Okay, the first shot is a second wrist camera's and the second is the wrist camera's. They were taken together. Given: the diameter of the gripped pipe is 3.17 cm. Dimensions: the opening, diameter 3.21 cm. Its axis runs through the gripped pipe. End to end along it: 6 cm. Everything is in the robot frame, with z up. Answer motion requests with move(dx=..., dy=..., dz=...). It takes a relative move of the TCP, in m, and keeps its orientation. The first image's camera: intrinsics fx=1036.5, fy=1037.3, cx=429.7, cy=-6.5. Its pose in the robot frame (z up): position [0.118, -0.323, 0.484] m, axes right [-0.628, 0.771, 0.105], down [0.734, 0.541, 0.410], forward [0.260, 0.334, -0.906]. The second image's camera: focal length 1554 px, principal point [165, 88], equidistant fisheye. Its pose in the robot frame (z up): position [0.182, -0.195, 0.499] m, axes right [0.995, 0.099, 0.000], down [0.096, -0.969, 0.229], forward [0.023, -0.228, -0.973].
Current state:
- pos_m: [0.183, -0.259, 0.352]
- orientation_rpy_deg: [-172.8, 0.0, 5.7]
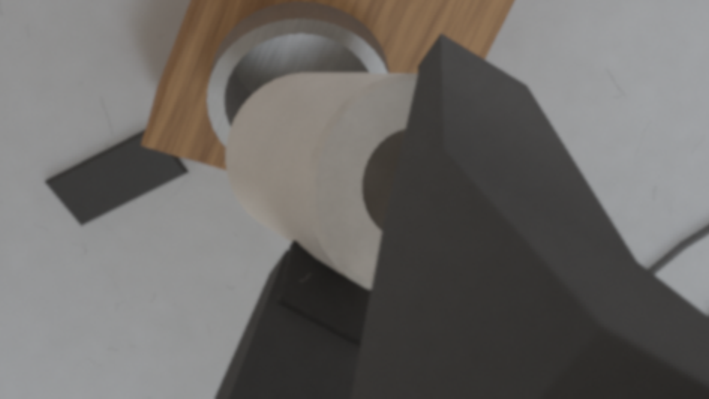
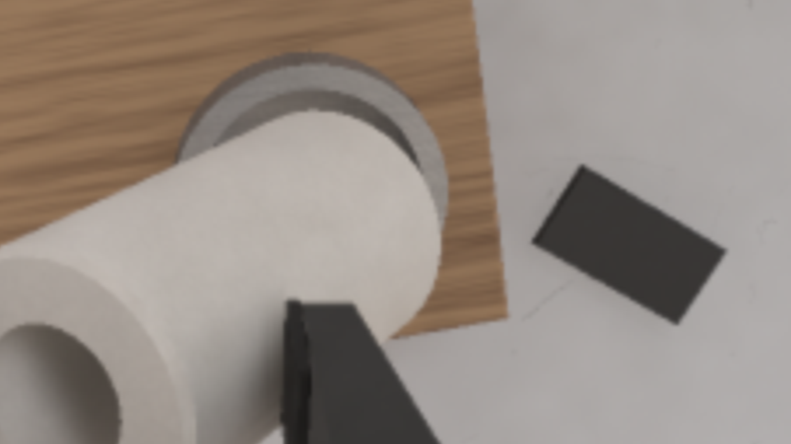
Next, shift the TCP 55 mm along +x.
move(dx=0.055, dy=0.000, dz=0.000)

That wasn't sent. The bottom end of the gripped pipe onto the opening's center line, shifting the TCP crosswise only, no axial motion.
move(dx=0.000, dy=-0.002, dz=0.000)
